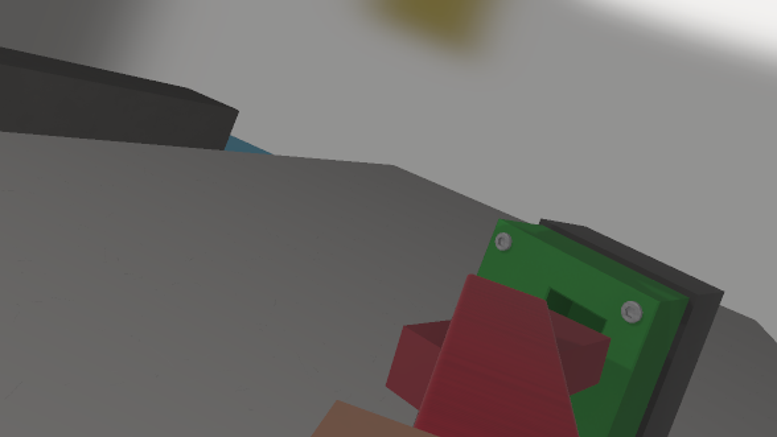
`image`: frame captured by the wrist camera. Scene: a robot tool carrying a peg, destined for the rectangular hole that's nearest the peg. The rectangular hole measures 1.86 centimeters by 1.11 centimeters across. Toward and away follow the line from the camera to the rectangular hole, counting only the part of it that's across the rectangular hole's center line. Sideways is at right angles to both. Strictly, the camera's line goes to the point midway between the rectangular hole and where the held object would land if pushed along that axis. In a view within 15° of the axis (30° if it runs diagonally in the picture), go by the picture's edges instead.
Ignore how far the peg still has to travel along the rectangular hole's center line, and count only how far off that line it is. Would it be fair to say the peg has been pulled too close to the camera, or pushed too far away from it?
pulled
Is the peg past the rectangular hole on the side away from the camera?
No
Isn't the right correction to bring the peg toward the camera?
No
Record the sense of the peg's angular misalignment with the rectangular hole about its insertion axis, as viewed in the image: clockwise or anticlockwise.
anticlockwise
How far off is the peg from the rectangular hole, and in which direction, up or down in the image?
5.2 mm down
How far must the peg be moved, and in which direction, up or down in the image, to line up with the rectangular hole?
5.2 mm up
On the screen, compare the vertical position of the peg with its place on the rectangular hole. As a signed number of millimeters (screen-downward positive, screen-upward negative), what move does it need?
-5.2 mm
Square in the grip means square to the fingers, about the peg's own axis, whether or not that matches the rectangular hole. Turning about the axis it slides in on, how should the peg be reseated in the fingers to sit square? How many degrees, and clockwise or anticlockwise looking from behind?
4 degrees clockwise
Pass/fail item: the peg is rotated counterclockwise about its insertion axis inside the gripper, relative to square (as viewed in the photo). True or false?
True
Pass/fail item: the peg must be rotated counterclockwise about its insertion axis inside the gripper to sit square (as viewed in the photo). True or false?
False
